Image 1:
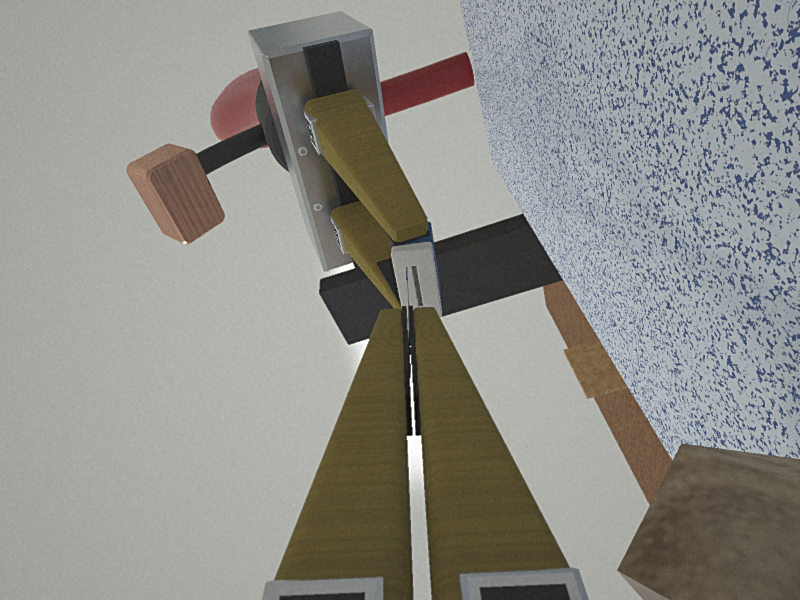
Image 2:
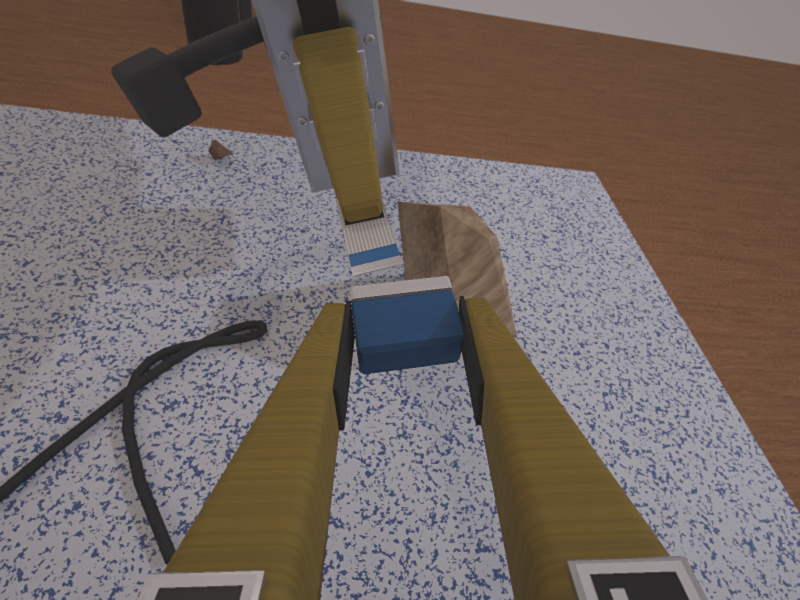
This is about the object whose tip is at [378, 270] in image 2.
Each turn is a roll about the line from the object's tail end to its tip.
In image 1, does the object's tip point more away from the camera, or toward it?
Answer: Away
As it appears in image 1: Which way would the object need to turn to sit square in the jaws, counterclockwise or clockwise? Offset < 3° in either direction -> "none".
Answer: none
